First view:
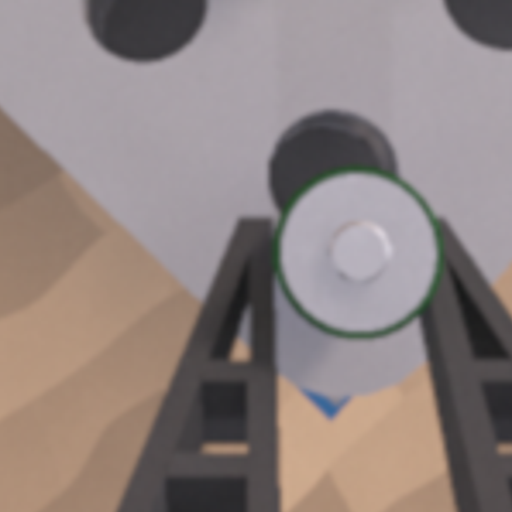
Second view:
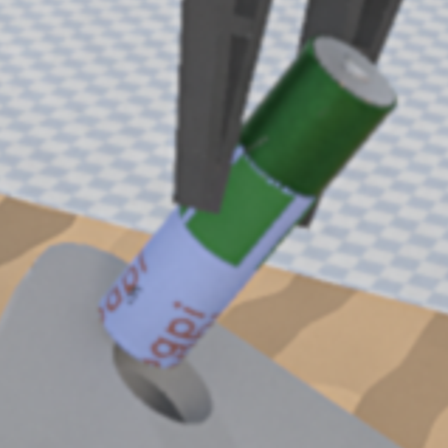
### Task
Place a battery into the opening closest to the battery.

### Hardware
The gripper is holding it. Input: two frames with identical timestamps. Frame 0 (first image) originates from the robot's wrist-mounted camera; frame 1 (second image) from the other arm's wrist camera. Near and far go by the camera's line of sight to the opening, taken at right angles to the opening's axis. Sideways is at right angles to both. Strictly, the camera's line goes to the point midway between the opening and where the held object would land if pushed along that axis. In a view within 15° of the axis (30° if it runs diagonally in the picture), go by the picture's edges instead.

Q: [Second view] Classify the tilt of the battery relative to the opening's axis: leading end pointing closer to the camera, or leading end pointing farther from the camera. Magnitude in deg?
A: Closer, 1 degree
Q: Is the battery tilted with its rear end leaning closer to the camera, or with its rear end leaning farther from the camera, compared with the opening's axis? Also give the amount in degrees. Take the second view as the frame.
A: Farther, 1 degree
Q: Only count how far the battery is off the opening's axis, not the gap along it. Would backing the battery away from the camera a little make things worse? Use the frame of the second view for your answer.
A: Yes
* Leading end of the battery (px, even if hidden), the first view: (330, 245)
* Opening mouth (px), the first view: (333, 175)
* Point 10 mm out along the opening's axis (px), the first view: (339, 171)
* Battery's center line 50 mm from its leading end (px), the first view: (358, 251)
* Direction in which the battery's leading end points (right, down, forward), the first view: [0.02, 0.21, 0.98]
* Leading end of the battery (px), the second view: (139, 332)
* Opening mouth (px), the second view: (162, 379)
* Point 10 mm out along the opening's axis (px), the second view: (202, 330)
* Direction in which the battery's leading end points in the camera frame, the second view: [-0.52, 0.67, 0.53]
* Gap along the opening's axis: 0.3 mm
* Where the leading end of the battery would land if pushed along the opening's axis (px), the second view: (138, 333)
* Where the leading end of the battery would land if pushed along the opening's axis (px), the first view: (330, 245)
